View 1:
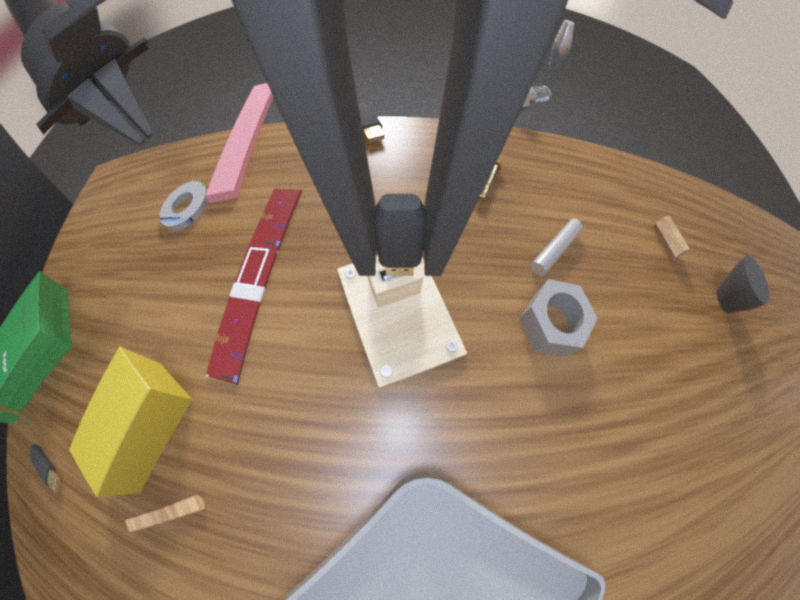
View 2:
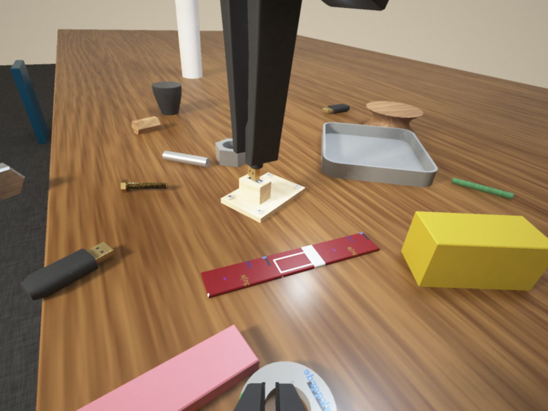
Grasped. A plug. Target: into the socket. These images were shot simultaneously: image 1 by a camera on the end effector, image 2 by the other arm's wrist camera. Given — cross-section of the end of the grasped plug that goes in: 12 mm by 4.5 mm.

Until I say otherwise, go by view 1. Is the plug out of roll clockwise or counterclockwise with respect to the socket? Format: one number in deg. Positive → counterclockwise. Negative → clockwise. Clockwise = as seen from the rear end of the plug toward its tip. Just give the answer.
-21.0
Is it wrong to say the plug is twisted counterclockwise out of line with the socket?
Yes
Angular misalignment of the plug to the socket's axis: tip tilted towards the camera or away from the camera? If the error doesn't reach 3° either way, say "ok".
ok
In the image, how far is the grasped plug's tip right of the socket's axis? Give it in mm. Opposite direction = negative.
2.6
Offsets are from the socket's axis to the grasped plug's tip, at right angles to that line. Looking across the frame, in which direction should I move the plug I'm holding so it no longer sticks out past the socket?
To the left.
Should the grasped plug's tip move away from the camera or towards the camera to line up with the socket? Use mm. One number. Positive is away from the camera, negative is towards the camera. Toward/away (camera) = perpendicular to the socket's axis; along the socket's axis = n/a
0.1
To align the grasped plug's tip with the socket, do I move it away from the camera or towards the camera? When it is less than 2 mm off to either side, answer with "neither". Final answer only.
neither
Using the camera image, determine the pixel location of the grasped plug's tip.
(399, 271)
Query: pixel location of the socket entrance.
(393, 271)
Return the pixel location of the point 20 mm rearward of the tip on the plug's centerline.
(399, 247)
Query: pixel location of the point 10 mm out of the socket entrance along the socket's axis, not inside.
(393, 260)
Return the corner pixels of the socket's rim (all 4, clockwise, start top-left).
(378, 271), (405, 262), (409, 272), (382, 281)
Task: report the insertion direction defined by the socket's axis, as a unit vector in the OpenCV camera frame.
[0.00, 0.39, 0.92]
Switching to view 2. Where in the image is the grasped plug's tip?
(253, 177)
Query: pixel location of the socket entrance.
(255, 179)
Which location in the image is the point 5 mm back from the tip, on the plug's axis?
(253, 172)
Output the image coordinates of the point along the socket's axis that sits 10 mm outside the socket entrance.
(255, 168)
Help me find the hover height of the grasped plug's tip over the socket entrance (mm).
0.2
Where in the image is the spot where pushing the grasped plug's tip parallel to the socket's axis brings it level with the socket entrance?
(253, 178)
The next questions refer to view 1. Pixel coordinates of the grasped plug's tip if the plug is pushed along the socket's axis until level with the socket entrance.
(399, 272)
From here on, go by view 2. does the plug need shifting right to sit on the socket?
yes
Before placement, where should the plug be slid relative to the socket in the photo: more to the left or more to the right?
It should be slid more to the right.
